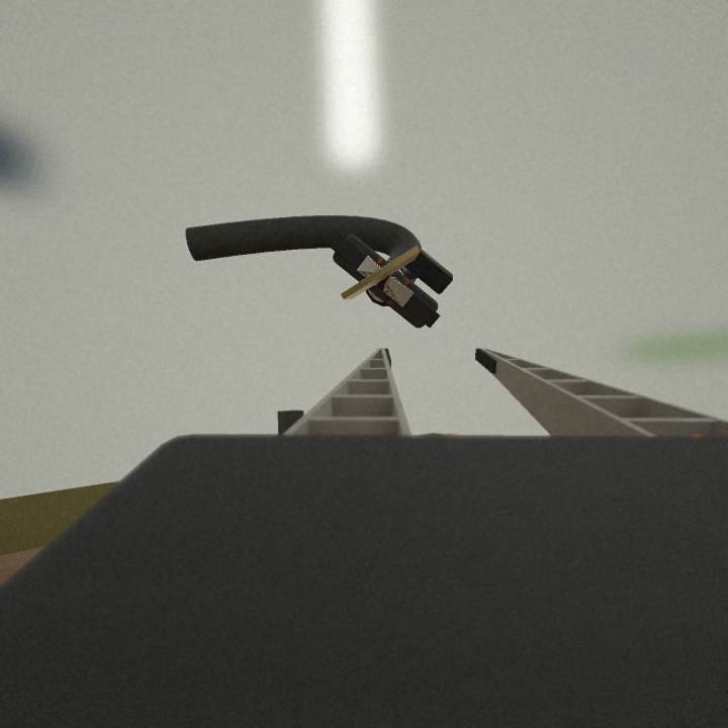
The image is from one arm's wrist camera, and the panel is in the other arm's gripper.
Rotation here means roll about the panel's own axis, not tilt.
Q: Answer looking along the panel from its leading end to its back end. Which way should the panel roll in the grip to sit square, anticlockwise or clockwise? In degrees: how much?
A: Anticlockwise, 20°

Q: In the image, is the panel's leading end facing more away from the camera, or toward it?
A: Toward
